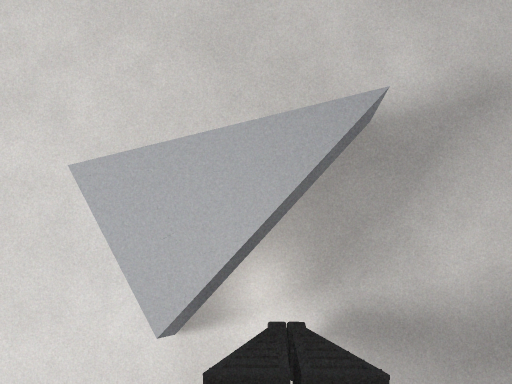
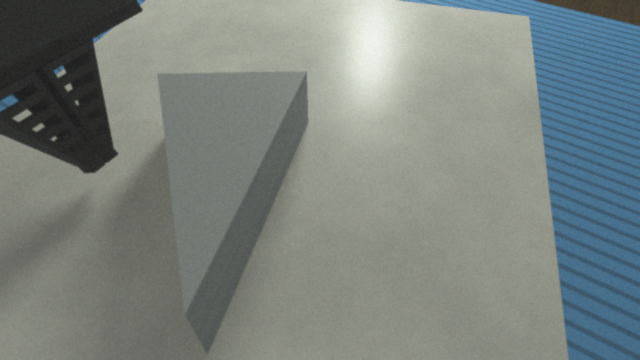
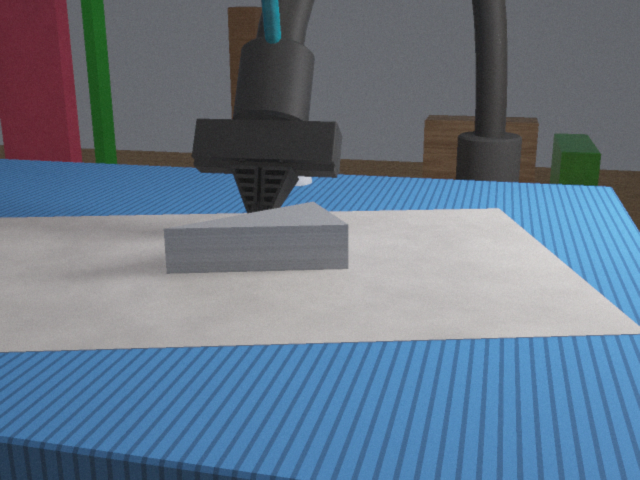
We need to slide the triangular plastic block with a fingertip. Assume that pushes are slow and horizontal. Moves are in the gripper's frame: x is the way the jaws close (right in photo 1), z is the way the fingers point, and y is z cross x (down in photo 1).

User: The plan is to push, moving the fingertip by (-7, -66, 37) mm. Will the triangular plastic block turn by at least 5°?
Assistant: Yes.

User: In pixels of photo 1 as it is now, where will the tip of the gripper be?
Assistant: (269, 159)

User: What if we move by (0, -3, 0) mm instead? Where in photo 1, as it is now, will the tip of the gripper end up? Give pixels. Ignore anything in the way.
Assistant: (286, 329)
